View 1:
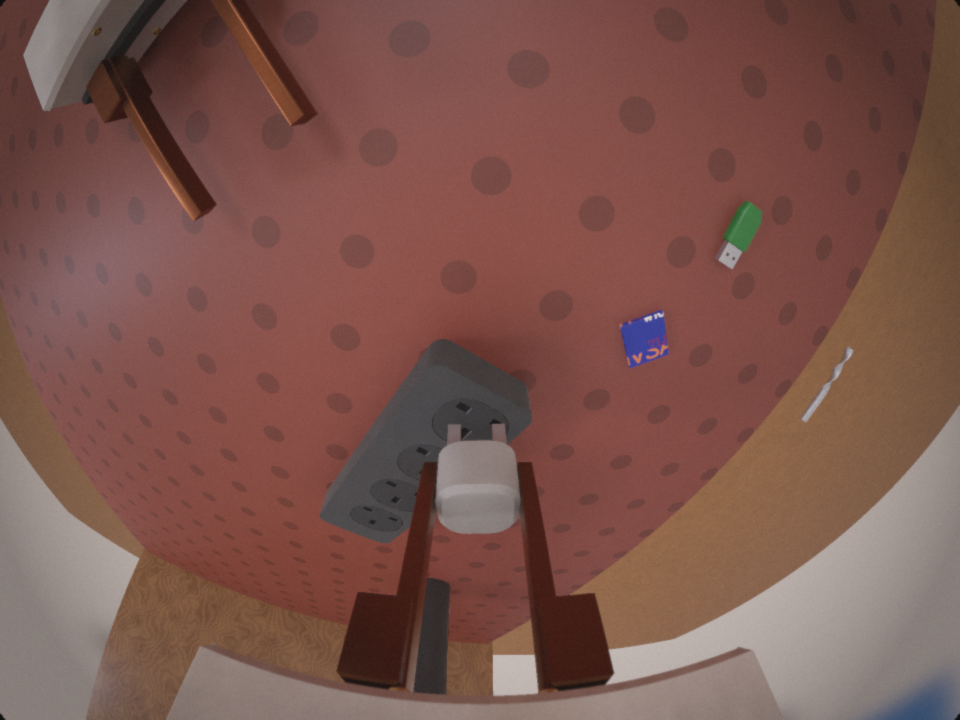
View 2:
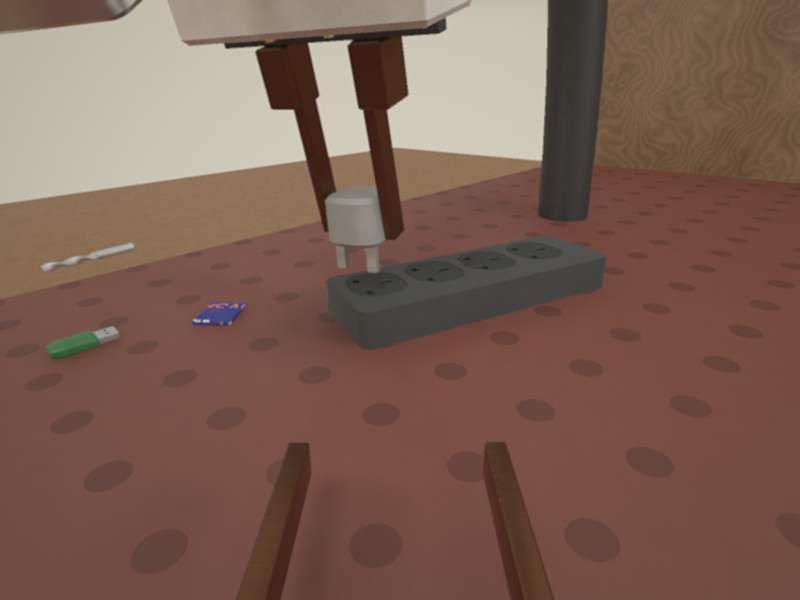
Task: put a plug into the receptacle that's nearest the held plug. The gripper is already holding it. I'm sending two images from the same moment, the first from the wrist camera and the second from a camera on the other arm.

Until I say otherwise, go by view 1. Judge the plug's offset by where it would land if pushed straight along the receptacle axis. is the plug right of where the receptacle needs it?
yes

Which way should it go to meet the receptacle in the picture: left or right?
Left

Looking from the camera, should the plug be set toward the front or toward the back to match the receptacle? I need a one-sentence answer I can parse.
It should be set toward the back.

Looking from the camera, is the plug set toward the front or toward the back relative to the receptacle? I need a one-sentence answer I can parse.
It is set toward the front.

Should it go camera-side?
No.

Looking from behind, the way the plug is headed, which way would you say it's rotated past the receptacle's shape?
Counterclockwise.

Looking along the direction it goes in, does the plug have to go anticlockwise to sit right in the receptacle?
No
